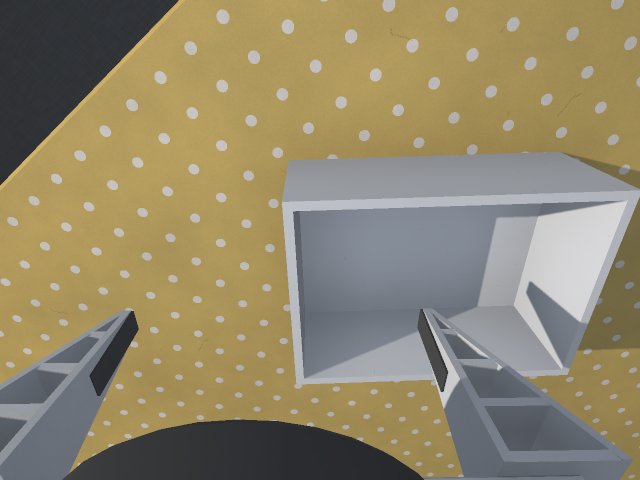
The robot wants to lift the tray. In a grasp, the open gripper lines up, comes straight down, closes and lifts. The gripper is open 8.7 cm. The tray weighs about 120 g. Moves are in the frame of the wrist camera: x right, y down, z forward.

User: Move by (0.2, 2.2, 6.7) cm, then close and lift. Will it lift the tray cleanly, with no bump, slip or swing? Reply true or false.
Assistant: true

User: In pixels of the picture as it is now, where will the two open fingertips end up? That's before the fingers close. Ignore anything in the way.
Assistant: (207, 335) and (386, 334)

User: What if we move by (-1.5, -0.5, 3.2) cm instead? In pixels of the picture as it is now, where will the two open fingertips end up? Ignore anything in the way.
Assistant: (137, 289) and (359, 288)

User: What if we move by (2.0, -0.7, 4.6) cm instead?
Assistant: (235, 280) and (436, 279)
